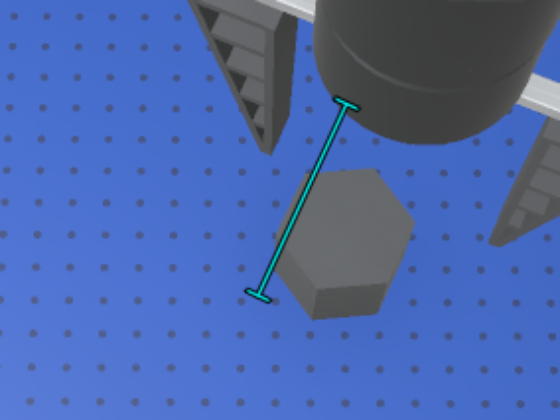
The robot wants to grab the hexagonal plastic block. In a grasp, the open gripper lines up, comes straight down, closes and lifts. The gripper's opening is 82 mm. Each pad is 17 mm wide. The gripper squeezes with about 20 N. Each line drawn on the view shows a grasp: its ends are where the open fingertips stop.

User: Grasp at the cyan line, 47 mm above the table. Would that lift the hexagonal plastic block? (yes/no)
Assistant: no
